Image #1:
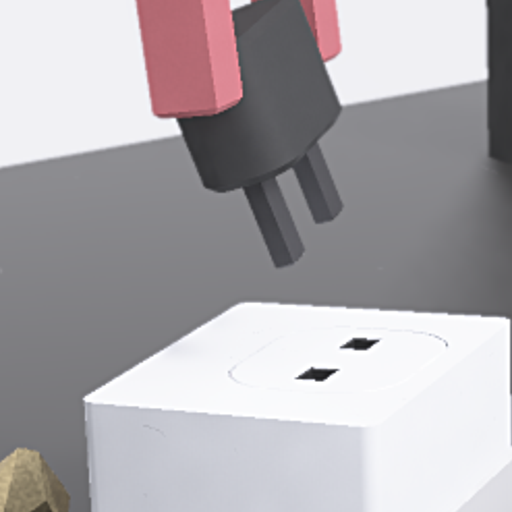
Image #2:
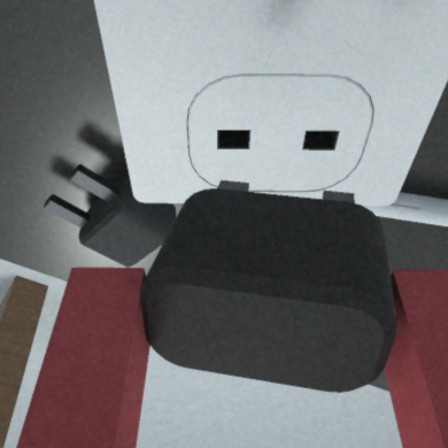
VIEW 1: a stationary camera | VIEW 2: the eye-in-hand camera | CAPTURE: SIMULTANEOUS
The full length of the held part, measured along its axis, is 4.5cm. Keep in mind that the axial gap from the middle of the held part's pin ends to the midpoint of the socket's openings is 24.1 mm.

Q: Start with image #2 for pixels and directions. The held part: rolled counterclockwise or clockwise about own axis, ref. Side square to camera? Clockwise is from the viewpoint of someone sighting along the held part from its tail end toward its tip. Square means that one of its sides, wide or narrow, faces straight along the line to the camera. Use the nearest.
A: Counterclockwise
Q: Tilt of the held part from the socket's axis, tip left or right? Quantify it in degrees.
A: 7 deg right
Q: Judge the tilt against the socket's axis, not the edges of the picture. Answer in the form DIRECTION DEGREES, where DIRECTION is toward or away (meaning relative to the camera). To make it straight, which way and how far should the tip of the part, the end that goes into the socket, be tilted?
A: toward 18
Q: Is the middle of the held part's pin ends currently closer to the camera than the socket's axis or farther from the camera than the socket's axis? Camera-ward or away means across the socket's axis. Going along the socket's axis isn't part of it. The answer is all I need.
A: Closer
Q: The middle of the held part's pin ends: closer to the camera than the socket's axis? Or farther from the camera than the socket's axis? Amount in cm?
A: 0.50 cm closer
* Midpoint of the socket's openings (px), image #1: (338, 358)
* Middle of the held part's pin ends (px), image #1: (311, 239)
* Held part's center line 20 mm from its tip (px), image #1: (273, 146)
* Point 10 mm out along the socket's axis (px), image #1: (337, 310)
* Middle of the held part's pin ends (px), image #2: (285, 193)
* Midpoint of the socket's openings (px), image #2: (276, 140)
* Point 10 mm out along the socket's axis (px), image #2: (278, 167)
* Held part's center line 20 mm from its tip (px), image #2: (275, 244)
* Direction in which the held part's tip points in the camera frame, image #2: [0.21, -0.60, 0.77]
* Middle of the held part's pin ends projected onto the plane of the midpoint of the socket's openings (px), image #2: (279, 123)
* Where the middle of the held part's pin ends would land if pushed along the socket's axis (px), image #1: (315, 356)
